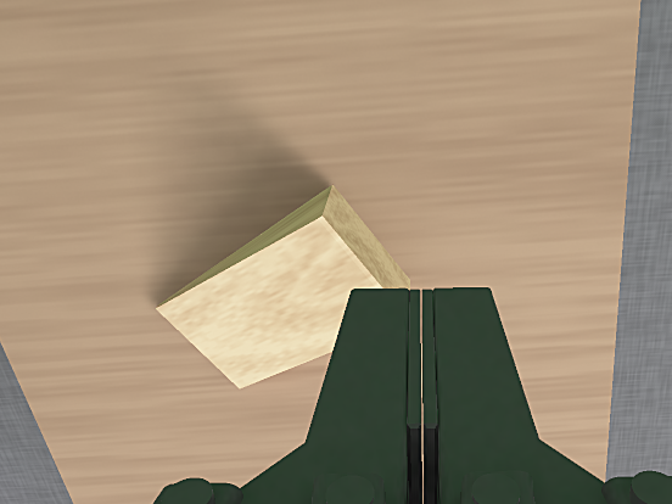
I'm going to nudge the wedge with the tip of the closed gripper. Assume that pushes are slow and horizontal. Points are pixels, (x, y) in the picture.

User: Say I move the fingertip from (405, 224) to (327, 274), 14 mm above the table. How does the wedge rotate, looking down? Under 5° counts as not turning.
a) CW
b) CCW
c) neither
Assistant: c
